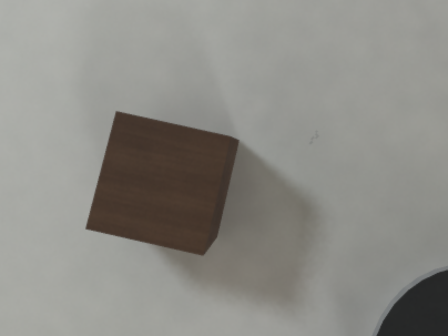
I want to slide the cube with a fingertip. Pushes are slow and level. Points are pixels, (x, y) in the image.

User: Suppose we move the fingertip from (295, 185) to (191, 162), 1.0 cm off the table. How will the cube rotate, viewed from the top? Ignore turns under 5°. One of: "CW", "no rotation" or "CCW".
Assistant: CCW

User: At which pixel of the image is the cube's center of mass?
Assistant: (171, 179)

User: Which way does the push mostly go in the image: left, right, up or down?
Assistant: left
